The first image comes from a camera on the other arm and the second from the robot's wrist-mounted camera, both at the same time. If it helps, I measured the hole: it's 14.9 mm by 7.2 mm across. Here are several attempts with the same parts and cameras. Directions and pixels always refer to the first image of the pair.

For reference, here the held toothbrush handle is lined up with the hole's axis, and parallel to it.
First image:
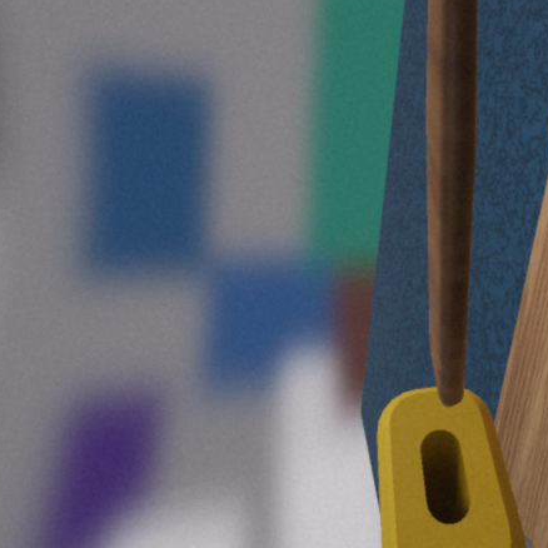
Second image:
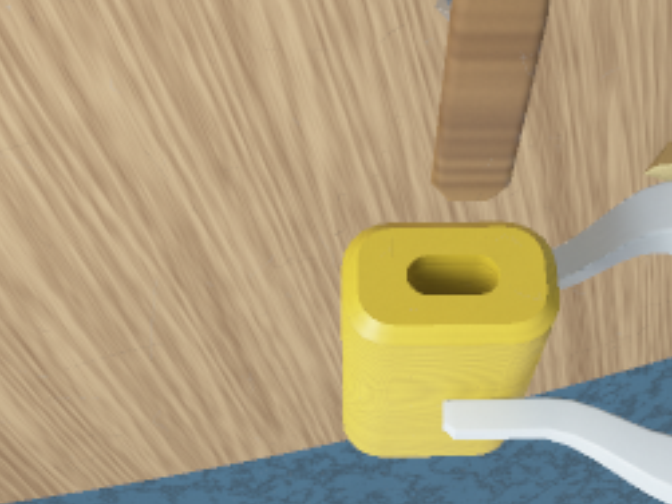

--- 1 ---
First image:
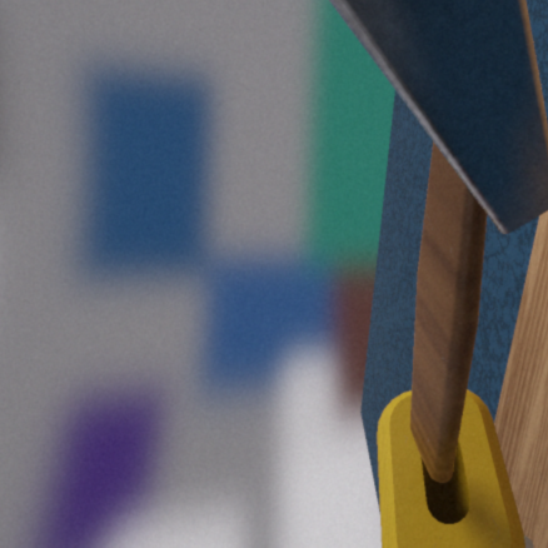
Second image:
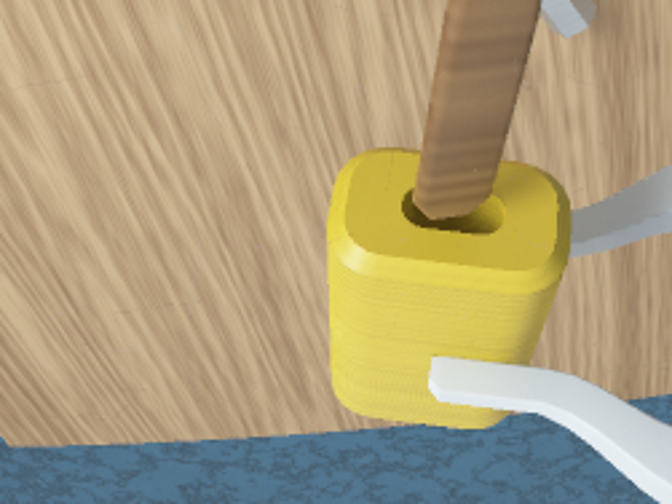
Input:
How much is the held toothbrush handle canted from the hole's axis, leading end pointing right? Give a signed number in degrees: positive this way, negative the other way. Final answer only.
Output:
-4
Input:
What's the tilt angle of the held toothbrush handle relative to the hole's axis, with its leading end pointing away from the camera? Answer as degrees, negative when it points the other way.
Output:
2
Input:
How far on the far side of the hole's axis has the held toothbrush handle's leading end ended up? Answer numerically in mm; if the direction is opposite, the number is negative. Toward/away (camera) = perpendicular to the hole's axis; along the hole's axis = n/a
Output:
0
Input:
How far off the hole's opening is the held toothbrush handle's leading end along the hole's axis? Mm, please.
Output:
3 mm

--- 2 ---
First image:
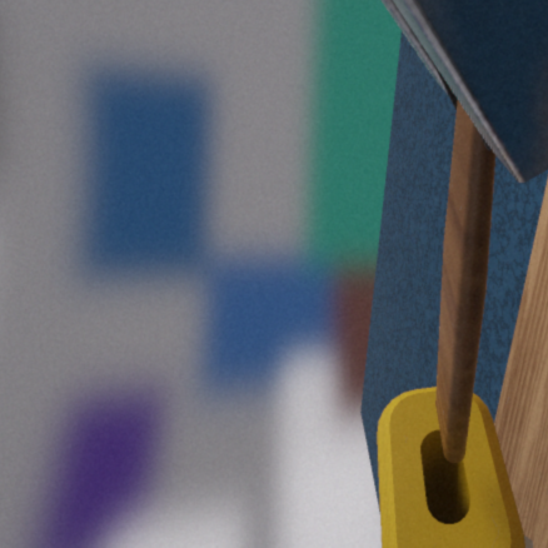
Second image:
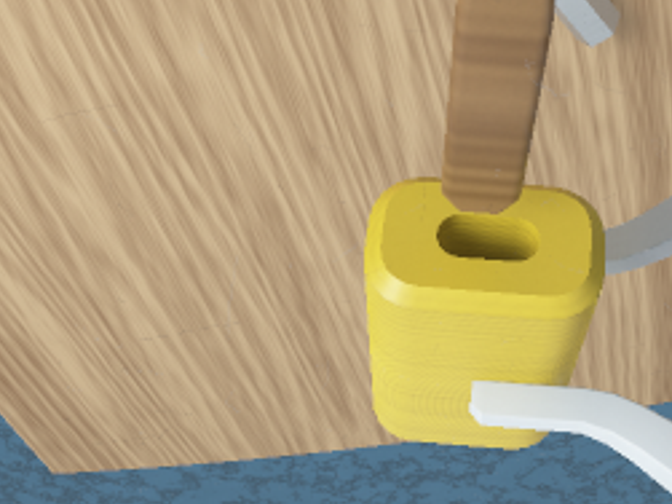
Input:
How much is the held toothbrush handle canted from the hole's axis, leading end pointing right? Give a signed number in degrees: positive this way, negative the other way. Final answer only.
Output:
-2
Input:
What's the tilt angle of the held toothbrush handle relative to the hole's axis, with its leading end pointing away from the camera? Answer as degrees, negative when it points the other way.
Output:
1
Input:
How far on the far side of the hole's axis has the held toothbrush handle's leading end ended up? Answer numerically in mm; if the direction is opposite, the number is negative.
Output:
2
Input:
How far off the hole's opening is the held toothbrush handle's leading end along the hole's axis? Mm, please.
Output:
7 mm
